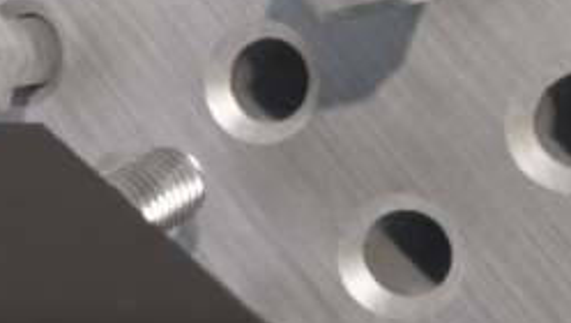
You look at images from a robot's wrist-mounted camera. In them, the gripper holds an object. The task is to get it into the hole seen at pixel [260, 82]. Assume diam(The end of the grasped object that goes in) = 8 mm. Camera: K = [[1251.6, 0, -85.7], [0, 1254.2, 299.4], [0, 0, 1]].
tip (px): (173, 183)
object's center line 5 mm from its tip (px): (145, 197)
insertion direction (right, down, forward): [0.66, -0.22, 0.72]
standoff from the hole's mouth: 10 mm
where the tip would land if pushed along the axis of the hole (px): (221, 168)

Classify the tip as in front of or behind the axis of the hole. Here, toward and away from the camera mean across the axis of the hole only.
behind

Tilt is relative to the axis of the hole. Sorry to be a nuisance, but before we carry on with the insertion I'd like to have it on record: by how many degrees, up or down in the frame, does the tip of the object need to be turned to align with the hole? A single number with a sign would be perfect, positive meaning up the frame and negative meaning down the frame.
-6.3°

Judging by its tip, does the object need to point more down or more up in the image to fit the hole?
down

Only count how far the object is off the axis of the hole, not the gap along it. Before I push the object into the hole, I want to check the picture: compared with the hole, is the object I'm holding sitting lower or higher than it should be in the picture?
lower

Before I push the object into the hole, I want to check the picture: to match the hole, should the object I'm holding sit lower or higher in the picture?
higher
